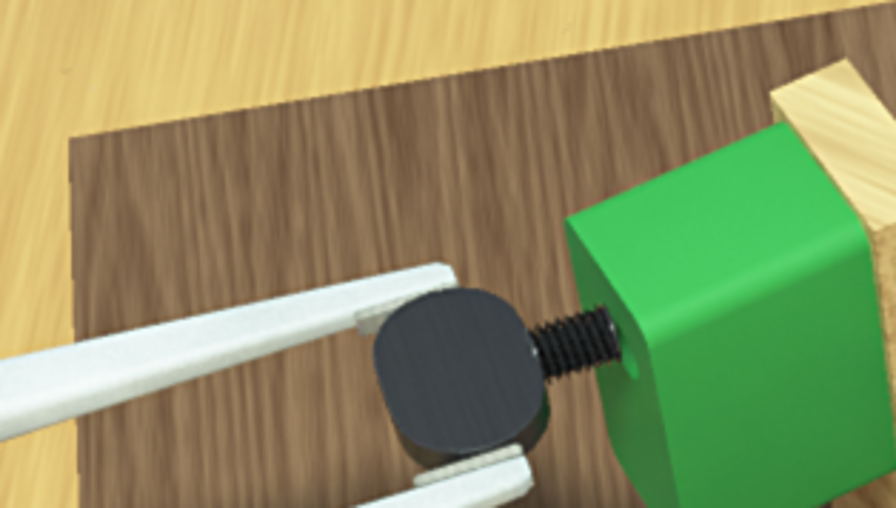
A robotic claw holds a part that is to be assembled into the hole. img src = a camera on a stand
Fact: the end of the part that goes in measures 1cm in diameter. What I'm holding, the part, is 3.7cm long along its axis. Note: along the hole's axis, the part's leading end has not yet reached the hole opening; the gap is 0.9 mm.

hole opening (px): (622, 348)
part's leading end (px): (613, 332)
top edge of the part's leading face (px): (604, 302)
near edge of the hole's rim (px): (629, 345)
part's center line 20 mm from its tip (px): (490, 370)
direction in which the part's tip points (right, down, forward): [0.94, -0.31, 0.12]
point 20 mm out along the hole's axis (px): (507, 401)
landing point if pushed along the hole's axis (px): (618, 329)
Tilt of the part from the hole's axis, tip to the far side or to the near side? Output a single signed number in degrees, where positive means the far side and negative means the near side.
-6
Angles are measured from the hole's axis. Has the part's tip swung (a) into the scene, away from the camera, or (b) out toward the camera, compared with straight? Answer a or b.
b
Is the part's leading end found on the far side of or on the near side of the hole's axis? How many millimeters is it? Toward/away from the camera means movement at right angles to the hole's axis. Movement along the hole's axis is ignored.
Hard to tell from this view: somewhere between 11.0 mm to the near side and 1.0 mm to the near side. I'd look again from closer, or from another side.
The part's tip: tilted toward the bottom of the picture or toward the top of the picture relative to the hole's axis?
down
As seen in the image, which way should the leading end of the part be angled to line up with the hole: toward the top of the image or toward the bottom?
top
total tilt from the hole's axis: 9°
